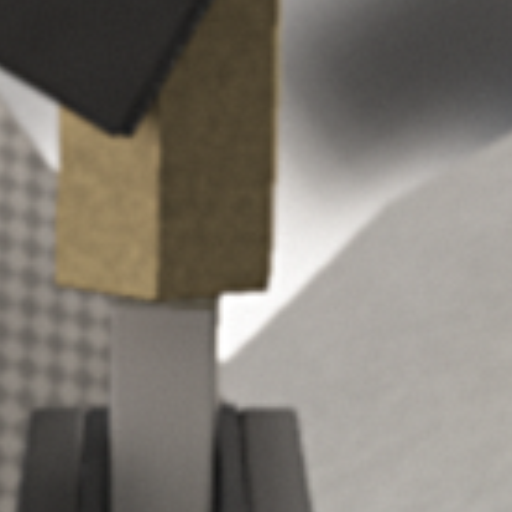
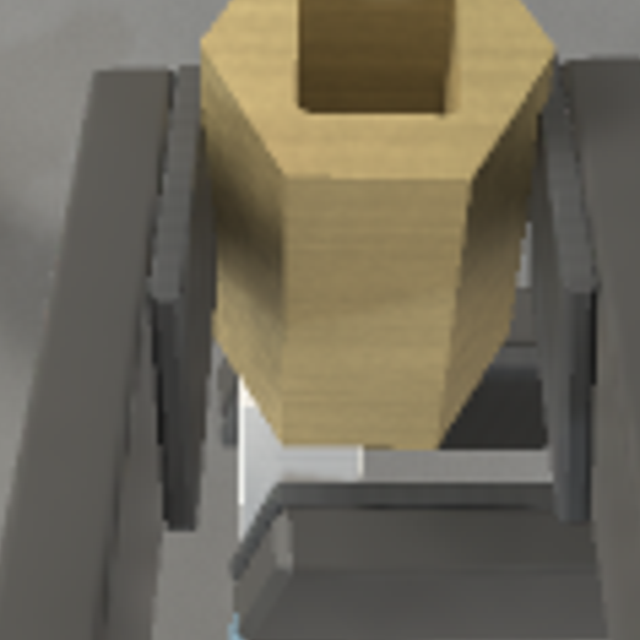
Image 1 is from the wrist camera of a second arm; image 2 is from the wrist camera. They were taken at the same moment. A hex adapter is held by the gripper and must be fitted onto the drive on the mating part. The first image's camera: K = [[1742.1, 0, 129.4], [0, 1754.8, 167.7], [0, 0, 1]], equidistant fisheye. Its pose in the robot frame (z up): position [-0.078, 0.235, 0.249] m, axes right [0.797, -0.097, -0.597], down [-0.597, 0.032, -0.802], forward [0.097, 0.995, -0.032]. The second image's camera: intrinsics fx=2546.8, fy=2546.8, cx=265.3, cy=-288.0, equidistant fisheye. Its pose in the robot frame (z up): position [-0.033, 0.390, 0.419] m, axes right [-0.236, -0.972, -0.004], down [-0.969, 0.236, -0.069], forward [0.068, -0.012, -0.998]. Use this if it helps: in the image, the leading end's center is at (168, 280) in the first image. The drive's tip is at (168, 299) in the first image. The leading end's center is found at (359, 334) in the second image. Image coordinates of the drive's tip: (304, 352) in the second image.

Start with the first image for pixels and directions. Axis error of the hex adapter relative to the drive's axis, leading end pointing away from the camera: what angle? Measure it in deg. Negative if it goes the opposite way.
0
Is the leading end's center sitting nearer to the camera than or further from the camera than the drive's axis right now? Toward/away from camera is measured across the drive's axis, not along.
nearer
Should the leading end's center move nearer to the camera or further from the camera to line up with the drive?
further
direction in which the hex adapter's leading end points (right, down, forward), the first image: [-0.02, 0.99, 0.11]
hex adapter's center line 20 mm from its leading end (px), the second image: (368, 195)
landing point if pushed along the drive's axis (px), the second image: (358, 349)
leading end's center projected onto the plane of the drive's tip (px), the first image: (167, 307)
